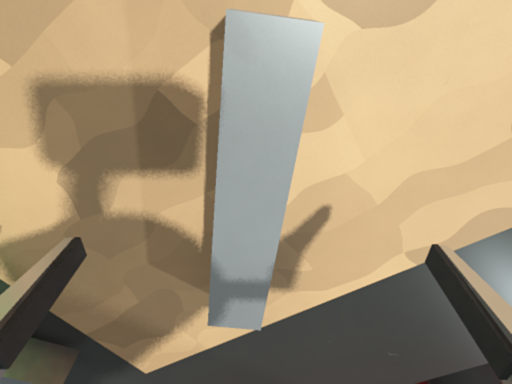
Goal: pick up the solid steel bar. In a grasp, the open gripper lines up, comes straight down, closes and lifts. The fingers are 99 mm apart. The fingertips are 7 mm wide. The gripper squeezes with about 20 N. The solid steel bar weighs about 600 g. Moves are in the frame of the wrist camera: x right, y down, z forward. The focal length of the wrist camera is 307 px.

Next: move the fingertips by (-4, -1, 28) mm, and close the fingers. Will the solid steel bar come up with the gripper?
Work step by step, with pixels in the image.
Open fingertips: (116, 230) and (376, 235)
Their height above the table: 28 mm
Way in: clear.
Between the pads: nothing. They close 8 mm short of it.
Answer: No.

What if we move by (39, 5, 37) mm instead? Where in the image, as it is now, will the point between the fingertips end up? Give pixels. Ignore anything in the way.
(350, 245)

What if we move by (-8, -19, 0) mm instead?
(226, 183)

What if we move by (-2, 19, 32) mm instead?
(249, 281)

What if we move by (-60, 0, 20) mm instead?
(86, 238)

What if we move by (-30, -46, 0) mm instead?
(153, 89)

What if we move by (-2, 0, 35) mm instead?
(251, 233)
